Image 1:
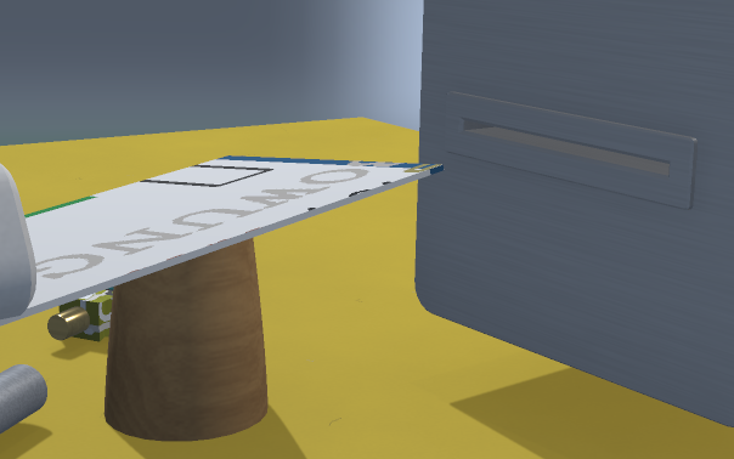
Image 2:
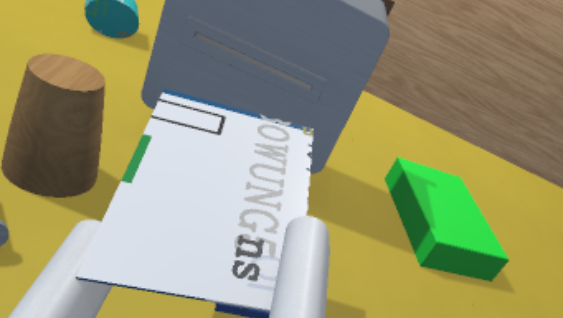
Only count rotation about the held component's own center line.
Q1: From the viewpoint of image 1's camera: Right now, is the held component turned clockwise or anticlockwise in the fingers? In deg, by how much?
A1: Clockwise, 20°
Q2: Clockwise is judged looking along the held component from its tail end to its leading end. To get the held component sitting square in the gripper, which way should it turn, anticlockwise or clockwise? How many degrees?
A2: Anticlockwise, 20°
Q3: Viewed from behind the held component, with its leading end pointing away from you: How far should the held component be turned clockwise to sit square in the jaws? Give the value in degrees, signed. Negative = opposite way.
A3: -20
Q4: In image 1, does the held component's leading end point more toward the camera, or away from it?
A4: Away
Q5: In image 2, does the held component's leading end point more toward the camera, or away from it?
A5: Away
